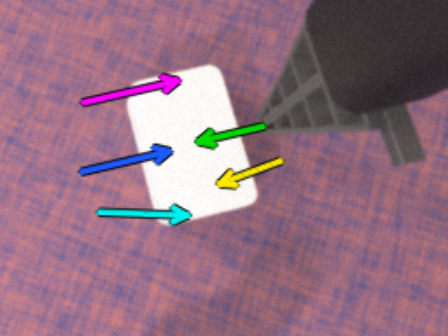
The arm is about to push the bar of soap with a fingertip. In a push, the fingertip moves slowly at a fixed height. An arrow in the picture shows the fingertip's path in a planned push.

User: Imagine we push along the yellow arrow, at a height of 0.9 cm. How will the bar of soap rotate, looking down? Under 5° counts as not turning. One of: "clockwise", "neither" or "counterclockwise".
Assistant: clockwise
